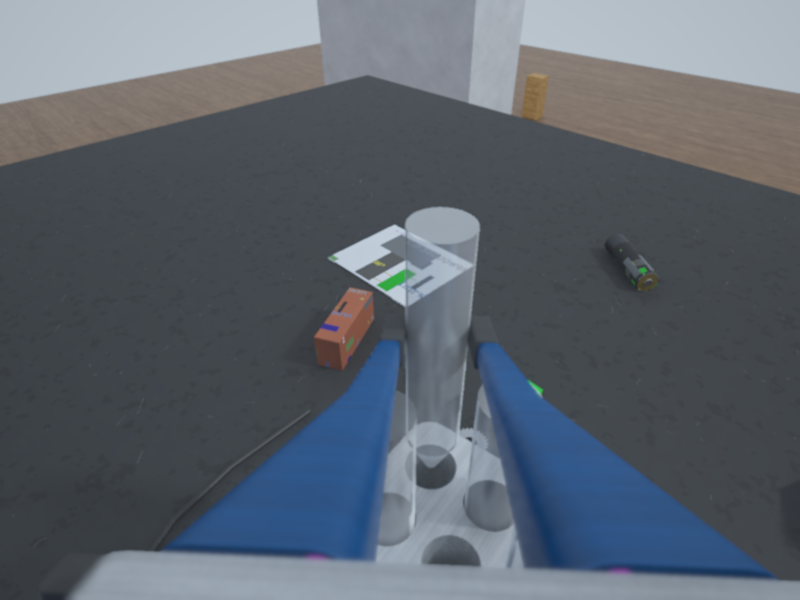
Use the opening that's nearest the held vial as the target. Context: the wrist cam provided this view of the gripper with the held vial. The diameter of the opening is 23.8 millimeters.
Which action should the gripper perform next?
It's lined up and straight, so slide it straight in.
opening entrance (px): x=430, y=466
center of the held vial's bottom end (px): x=430, y=462
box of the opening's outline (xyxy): [404, 444, 456, 489]
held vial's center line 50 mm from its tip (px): x=434, y=387
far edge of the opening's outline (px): x=431, y=444
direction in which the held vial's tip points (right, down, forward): [0.01, 0.79, 0.61]
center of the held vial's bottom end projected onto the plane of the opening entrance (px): x=430, y=466
